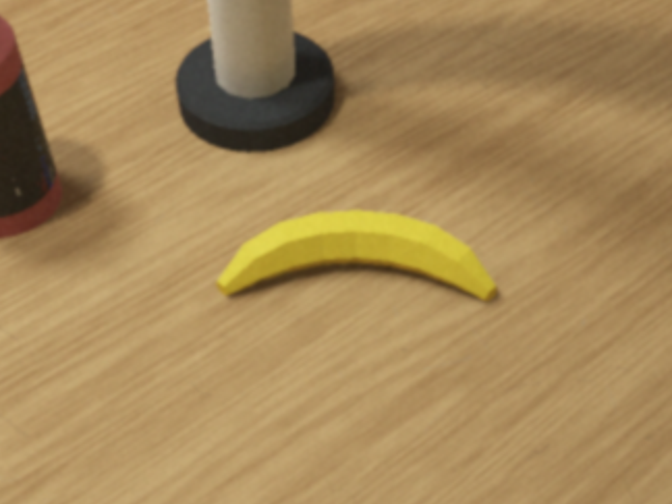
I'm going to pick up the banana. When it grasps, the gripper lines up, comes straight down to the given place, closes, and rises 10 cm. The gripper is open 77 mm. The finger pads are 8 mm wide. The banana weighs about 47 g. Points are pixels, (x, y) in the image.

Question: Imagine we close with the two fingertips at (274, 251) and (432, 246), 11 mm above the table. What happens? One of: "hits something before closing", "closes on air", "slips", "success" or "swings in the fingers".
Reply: hits something before closing
